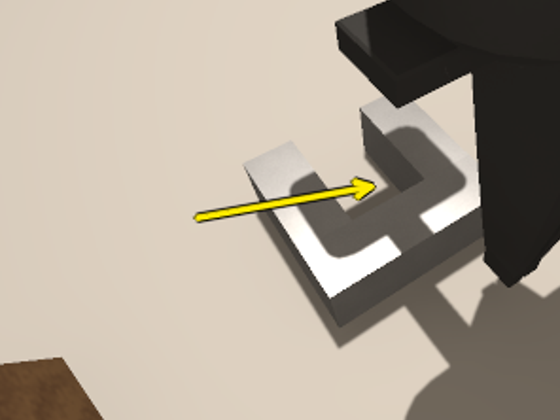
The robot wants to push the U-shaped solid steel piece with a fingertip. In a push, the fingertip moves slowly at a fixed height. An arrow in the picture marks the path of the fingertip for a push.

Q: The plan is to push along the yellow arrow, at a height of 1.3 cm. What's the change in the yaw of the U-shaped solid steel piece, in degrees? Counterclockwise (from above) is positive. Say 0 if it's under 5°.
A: -13
